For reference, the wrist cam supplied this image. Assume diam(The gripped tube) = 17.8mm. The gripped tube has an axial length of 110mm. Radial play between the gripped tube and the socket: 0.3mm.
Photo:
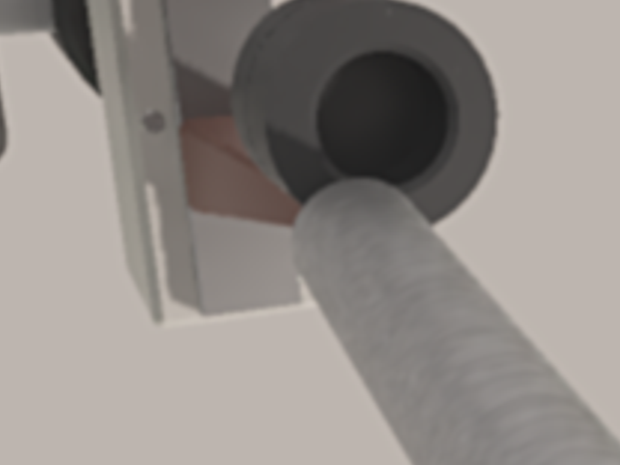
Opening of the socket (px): [386, 121]
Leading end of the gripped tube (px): [357, 241]
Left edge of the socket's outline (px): [318, 126]
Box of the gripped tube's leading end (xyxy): [290, 178, 420, 302]
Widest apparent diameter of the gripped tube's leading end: 132 px
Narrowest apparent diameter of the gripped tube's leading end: 121 px
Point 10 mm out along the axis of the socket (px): [408, 133]
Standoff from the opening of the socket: 1.5 mm
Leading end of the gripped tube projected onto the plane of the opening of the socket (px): [354, 239]
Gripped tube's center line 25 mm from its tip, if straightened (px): [413, 288]
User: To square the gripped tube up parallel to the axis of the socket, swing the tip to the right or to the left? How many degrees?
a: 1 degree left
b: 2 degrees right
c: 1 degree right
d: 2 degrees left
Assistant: d
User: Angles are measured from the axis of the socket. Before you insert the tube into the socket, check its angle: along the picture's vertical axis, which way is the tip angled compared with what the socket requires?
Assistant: Up
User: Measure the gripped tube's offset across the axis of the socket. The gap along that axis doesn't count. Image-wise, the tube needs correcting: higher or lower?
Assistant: Higher
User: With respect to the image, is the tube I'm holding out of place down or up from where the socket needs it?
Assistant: down
